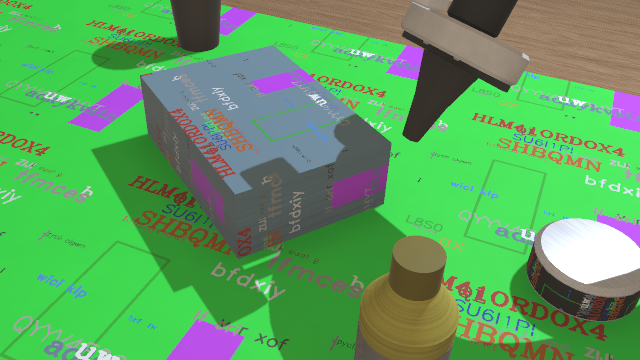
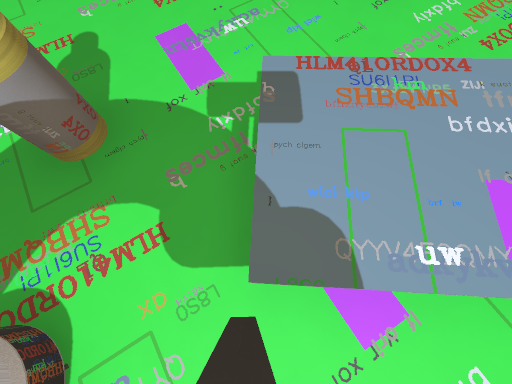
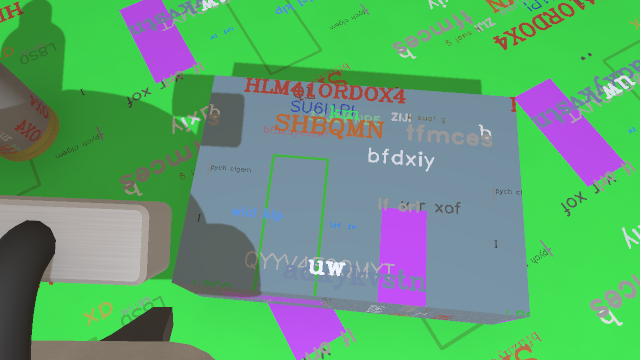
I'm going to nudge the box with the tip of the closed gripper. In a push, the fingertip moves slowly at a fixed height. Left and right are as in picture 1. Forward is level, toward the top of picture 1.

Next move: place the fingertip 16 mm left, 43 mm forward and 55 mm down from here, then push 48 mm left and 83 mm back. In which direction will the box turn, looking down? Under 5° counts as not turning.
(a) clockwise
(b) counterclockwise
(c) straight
a
